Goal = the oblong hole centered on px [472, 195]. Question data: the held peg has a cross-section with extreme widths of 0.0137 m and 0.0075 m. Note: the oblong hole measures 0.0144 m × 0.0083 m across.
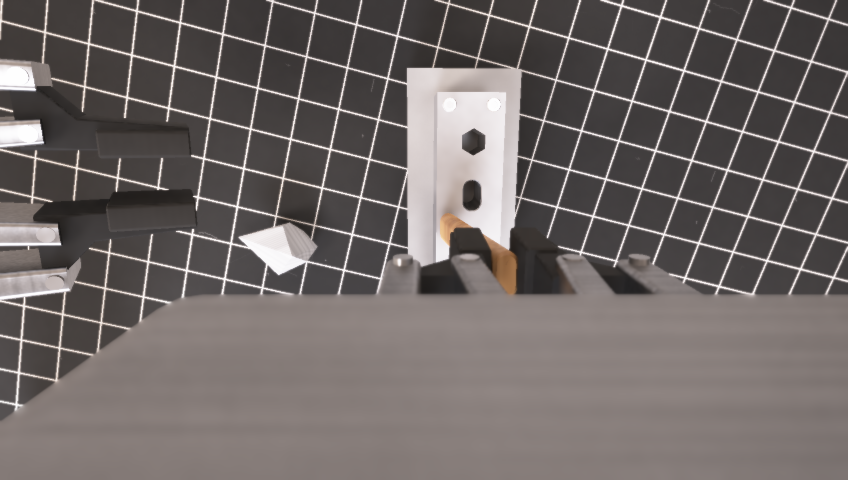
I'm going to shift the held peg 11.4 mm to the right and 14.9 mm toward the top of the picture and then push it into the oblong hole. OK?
Not yet. Tilt the held peg's back end 5 degrees to the left and 3 degrees toward the bottom of the picture, pivoting on its tip. Then make that move, and guide it straight in.
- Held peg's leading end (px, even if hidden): (447, 227)
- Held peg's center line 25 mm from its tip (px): (457, 235)
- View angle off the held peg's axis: 13 degrees
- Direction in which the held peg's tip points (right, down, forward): [-0.12, -0.17, 0.98]
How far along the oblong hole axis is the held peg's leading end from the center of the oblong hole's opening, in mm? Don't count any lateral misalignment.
Unclear when looking along the axis: roughly 0 to 17 mm. A side view would settle it.
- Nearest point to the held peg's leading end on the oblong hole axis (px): (472, 195)
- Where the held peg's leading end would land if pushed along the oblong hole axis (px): (447, 226)
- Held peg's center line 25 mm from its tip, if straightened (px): (452, 239)
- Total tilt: 6 degrees
